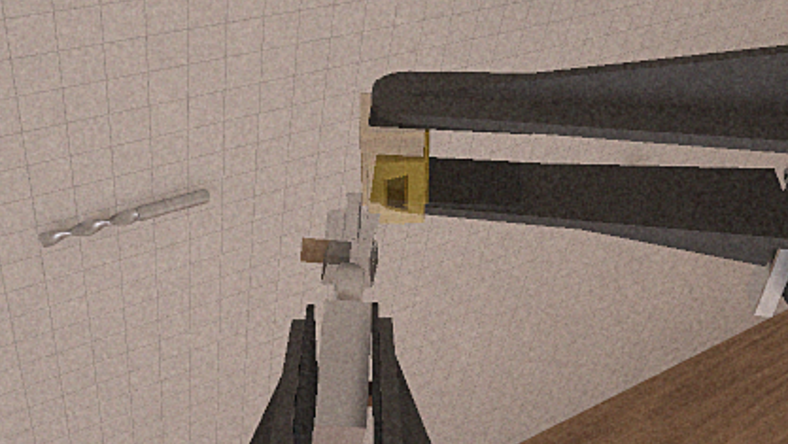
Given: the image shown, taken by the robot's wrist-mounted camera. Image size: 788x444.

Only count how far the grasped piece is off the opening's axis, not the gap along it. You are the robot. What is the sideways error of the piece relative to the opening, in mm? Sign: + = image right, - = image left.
-10.4 mm
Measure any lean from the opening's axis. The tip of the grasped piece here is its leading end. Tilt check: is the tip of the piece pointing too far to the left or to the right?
right
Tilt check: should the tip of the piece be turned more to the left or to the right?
left
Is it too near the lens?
No
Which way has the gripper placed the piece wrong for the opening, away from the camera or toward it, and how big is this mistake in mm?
Away from the camera, 1.3 mm.
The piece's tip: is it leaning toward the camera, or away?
toward
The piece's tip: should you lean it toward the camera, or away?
away
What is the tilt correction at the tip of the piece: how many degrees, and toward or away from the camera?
13° away from the camera
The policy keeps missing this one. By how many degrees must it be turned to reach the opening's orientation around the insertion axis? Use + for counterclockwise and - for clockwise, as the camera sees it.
7°
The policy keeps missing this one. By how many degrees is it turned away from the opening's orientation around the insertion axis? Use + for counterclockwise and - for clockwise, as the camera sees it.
-7°
